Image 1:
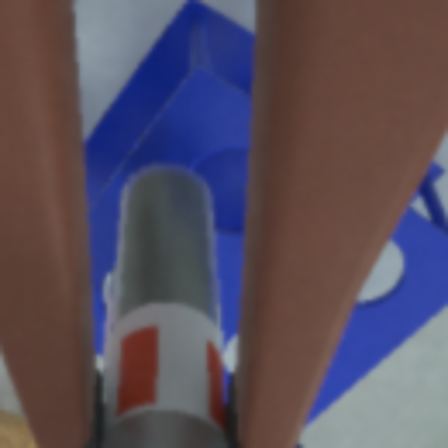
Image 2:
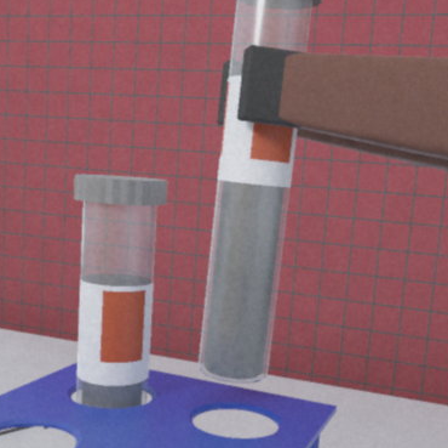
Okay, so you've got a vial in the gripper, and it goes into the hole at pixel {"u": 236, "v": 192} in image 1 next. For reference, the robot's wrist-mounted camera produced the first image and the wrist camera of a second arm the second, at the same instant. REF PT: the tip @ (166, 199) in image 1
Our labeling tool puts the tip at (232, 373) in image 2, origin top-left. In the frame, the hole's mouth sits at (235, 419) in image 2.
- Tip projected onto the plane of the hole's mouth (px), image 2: (230, 398)
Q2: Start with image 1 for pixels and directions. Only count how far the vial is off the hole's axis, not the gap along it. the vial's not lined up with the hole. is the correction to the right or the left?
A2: to the right
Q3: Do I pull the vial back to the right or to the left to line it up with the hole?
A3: right
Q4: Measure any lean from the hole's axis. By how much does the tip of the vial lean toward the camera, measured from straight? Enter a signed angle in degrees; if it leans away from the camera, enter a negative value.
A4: -2°
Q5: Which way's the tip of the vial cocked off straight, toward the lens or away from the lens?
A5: Away
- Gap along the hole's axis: 7.5 mm
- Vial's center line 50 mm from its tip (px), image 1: (166, 331)
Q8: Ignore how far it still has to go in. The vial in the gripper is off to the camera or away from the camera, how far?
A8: To the camera, 3.1 mm.
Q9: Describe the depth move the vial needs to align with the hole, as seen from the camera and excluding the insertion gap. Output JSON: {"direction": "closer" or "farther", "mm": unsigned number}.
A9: {"direction": "farther", "mm": 3.1}
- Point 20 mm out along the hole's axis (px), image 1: (242, 238)
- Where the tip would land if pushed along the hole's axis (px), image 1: (166, 183)
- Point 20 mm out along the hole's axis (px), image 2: (241, 346)
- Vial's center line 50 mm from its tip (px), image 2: (251, 201)
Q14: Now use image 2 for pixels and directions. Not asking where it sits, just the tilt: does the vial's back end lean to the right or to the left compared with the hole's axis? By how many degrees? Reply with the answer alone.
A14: Right, 2 deg
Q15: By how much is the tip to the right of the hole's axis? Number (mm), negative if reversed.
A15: -1.9
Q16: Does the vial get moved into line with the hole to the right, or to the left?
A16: right
